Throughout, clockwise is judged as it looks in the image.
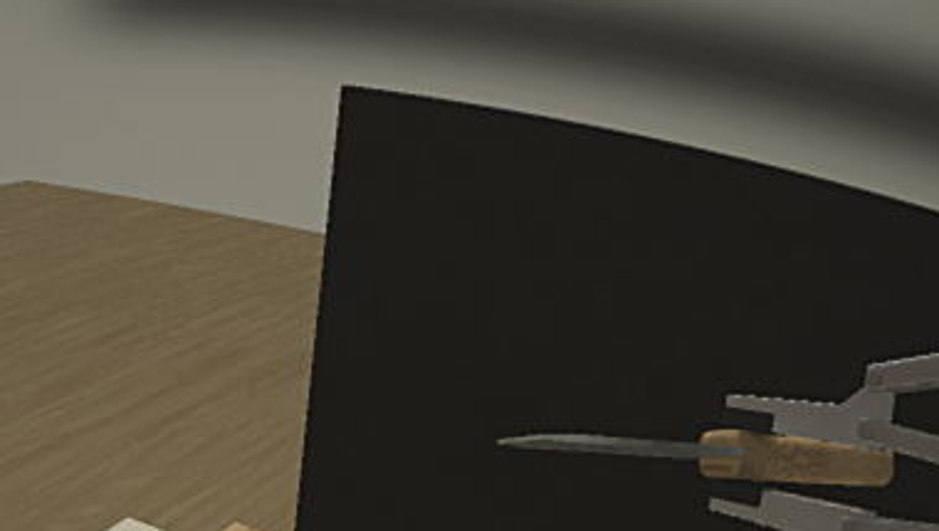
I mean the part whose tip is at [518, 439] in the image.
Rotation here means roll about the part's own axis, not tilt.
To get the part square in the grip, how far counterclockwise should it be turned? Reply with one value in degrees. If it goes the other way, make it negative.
-11
